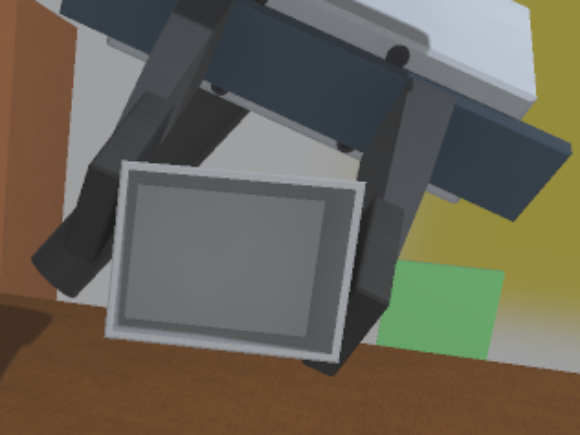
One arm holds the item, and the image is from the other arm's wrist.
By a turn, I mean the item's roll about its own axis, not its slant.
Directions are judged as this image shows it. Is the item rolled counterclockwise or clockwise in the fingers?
Counterclockwise
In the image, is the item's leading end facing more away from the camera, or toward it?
Toward
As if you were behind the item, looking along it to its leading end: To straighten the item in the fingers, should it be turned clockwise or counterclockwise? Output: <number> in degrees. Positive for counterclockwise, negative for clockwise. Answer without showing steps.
+19.3
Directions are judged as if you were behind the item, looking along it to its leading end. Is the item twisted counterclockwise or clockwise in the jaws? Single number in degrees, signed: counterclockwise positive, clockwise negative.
-19.3
